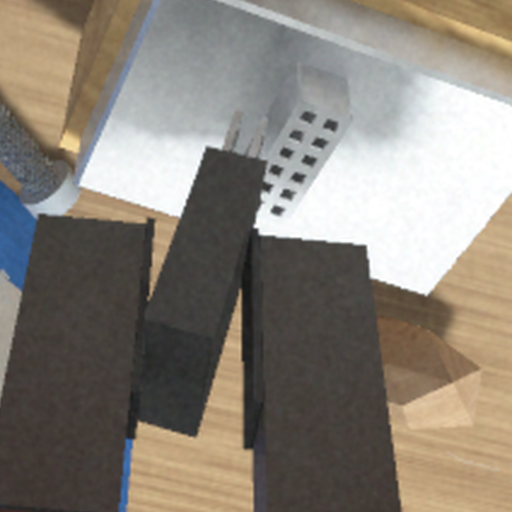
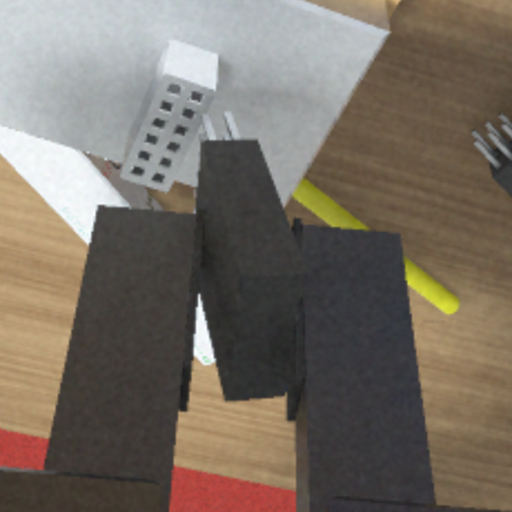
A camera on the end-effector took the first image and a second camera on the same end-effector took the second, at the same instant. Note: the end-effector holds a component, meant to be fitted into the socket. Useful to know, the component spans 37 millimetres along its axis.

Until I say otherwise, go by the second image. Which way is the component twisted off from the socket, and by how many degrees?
Counterclockwise, 16°
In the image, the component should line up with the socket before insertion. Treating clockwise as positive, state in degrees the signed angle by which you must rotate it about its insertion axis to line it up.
+16°
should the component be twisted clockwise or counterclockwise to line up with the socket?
clockwise
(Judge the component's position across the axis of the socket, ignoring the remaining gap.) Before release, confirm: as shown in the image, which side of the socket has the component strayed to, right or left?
Right
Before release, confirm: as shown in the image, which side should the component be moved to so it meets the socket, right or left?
Left
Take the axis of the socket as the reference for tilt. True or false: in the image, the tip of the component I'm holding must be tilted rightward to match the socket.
True
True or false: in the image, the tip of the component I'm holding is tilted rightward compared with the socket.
False
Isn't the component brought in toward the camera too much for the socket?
No
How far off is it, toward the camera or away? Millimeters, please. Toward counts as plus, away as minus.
-2.2 mm
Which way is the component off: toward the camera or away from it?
Away from the camera, 2.2 mm.
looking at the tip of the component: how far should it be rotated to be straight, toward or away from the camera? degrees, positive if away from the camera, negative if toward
-6°
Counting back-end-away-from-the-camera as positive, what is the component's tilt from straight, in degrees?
-6 degrees
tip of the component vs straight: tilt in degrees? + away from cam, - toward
+6°
